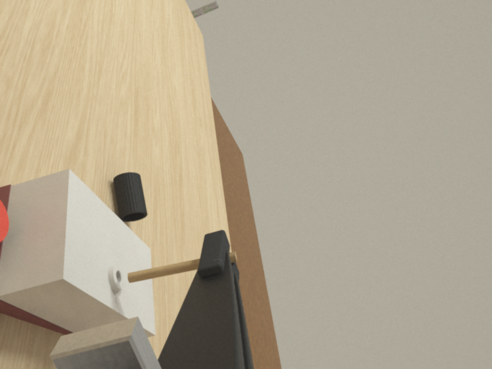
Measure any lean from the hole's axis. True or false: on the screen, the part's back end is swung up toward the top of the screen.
False
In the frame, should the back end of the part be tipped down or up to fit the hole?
up
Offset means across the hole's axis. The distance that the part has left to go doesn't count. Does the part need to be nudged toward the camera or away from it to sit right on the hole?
Away from it
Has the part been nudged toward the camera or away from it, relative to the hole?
Toward it
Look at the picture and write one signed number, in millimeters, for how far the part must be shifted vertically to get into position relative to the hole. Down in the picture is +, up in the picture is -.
-2 mm
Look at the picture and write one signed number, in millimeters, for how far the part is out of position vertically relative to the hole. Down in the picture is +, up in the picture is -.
+2 mm
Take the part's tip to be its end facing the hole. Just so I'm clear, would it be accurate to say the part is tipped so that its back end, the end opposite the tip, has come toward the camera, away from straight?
No
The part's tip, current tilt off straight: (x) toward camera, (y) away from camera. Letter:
x
